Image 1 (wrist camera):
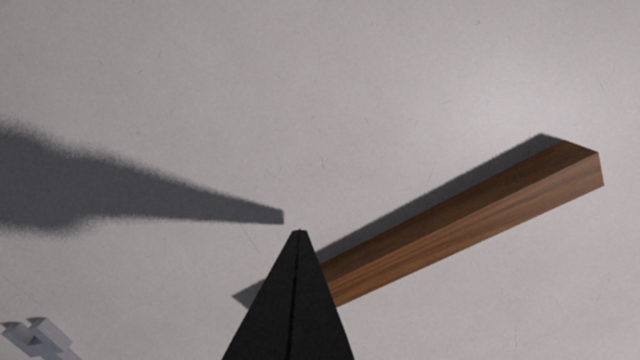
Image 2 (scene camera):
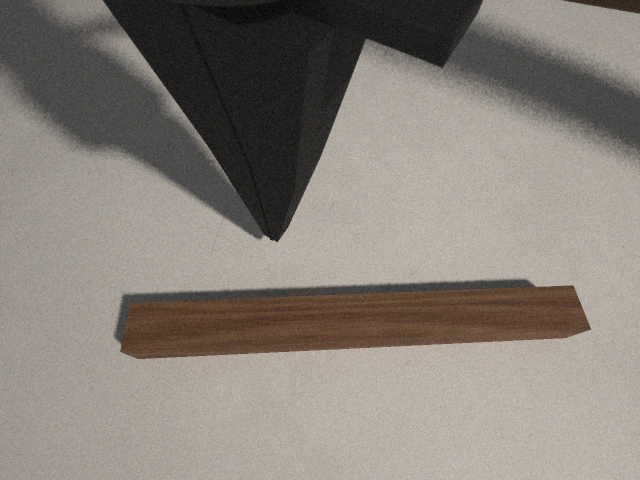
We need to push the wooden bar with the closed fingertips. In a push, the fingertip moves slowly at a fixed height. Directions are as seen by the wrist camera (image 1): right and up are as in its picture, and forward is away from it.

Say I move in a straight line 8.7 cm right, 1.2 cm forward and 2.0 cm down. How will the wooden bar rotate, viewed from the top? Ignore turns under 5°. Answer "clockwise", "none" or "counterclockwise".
none

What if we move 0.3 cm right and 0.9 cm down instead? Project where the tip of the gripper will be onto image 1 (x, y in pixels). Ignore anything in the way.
(305, 252)

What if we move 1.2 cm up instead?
(300, 214)

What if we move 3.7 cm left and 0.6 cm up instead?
(234, 224)

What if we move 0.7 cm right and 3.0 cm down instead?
(312, 288)

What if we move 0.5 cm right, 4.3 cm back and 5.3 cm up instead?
(305, 125)

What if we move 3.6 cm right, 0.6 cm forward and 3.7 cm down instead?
(361, 295)

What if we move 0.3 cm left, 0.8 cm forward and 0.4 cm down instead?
(296, 239)
